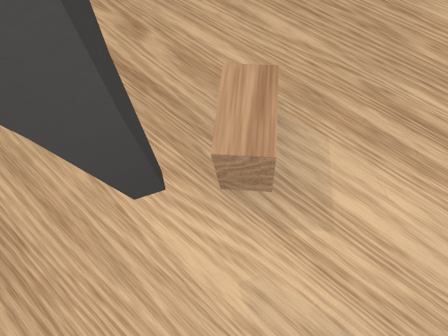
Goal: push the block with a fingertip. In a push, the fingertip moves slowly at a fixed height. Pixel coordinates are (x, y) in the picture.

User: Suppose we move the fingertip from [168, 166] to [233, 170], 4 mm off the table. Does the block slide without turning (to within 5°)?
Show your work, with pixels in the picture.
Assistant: In the picture, it goes mostly right.
The center of mass is at [248, 129]. Projected to the push's height, it's at [249, 145].
The push's line passes below the center of mass.
Pushing right, below the center of mass, turns it counterclockwise.
Answer: No.
